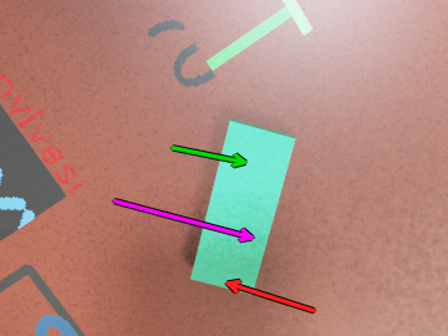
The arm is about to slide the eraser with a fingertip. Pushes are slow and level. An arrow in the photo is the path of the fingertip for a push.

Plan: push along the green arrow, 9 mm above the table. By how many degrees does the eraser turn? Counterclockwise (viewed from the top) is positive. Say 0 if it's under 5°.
-32

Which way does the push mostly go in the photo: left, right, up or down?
right
